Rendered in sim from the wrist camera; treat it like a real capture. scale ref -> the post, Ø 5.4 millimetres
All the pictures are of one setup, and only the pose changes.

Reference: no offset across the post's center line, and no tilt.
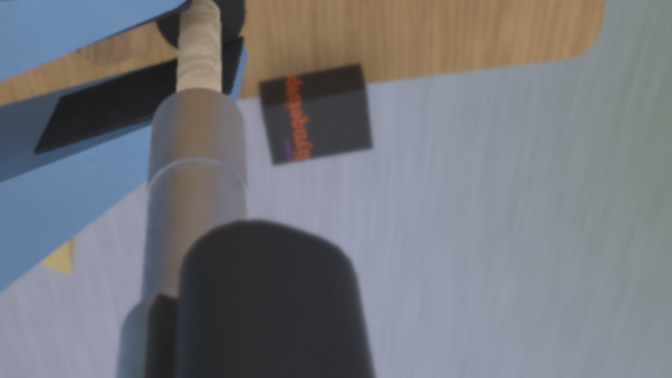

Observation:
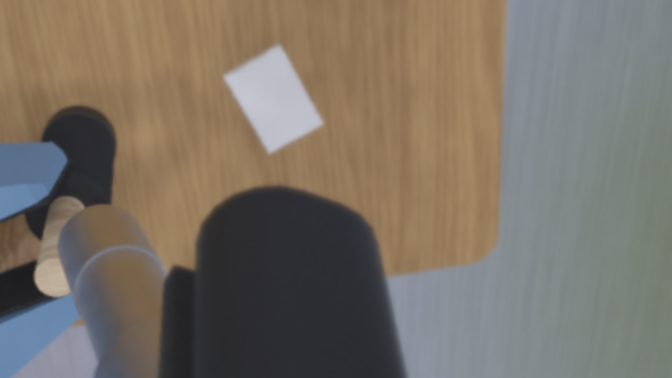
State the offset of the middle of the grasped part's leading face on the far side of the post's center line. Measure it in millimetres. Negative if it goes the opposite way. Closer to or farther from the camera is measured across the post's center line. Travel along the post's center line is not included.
-6

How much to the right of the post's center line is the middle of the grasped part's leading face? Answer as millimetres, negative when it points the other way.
5

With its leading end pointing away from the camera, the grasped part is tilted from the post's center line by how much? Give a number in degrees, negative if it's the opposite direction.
6

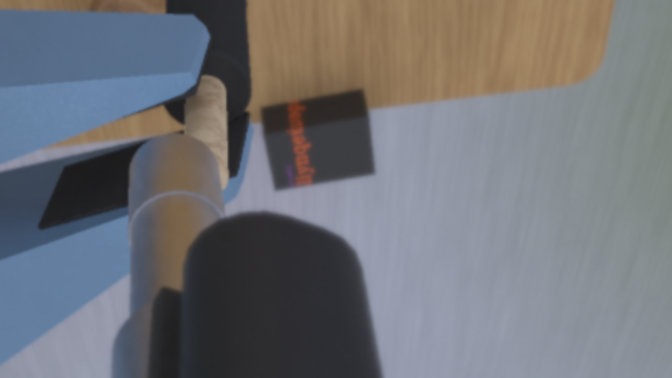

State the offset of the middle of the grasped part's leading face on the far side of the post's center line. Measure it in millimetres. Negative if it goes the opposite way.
-1

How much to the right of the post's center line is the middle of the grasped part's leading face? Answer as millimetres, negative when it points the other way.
-4

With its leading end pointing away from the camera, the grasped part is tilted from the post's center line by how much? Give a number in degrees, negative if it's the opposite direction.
7

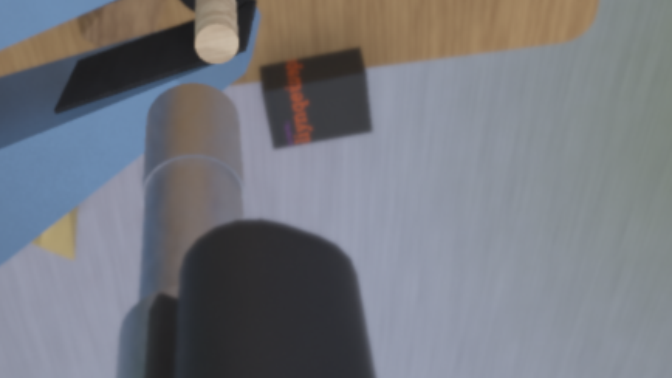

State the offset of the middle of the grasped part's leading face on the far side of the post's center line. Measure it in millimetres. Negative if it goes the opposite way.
1

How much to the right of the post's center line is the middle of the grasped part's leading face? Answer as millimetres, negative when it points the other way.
-3

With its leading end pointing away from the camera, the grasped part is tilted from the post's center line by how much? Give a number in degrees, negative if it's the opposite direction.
-1

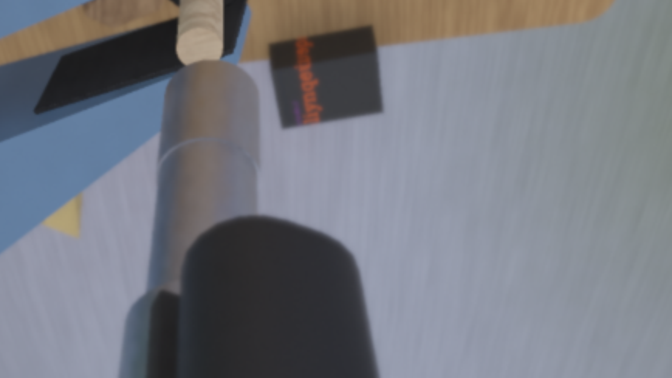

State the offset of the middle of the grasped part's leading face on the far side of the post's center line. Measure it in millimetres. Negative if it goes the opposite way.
1

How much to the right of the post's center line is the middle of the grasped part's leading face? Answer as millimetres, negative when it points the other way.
2

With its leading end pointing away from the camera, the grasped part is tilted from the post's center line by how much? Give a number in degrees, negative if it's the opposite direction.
-2

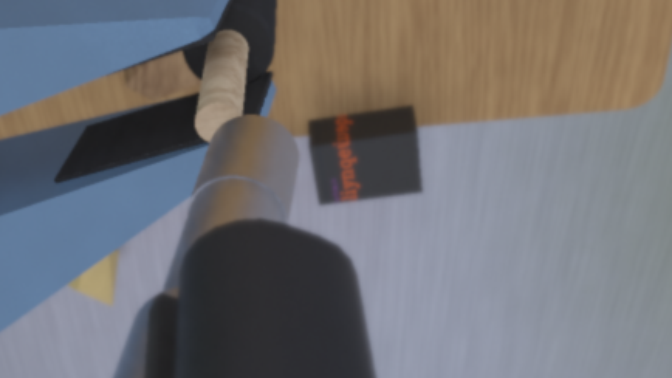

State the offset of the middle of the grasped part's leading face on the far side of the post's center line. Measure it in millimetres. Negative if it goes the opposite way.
2

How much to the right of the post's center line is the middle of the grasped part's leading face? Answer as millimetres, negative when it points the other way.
4

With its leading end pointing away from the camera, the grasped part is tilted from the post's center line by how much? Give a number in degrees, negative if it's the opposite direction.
2

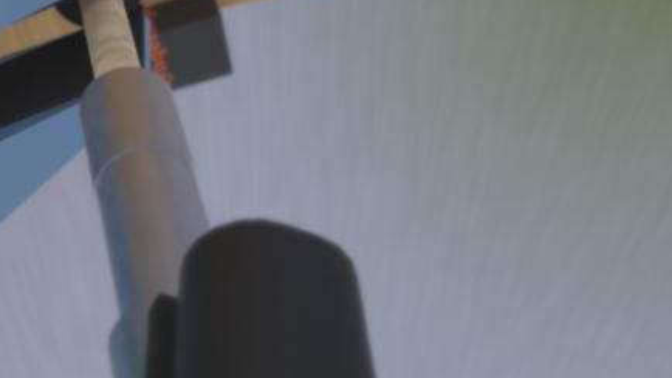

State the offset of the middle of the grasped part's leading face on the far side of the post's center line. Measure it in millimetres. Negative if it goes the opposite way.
0

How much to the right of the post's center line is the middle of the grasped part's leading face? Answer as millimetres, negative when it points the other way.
0

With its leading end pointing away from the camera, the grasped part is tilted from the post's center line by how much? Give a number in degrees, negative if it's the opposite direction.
0

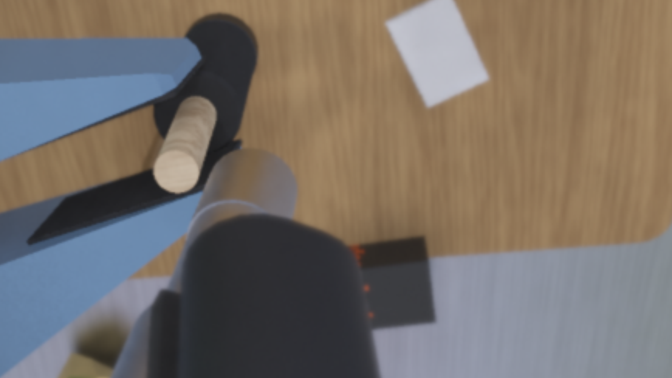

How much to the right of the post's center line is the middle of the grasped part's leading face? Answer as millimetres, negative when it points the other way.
9

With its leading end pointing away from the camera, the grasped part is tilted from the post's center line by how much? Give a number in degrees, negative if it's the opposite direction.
-2
